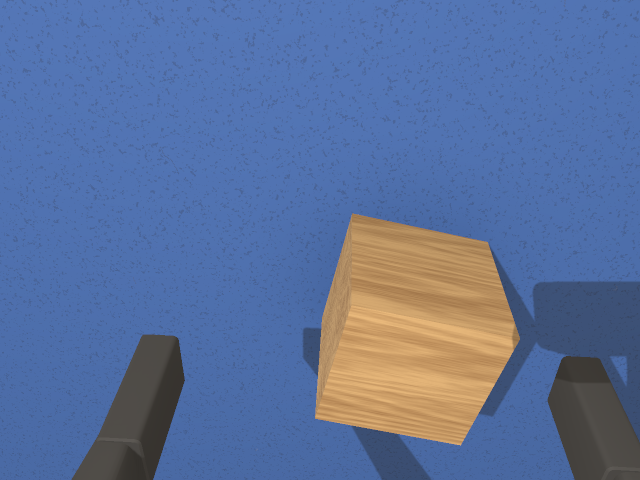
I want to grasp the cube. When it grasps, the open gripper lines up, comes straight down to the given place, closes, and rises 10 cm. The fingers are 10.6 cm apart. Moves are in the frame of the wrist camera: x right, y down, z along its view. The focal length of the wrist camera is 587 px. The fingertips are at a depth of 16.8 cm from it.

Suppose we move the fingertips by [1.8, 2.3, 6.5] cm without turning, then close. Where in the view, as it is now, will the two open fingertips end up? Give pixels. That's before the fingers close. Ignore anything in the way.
[266, 383] and [534, 397]

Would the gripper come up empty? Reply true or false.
false

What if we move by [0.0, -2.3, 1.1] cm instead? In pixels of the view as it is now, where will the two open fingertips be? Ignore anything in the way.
[190, 276] and [539, 293]

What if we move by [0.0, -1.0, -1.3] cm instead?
[170, 330] and [573, 351]
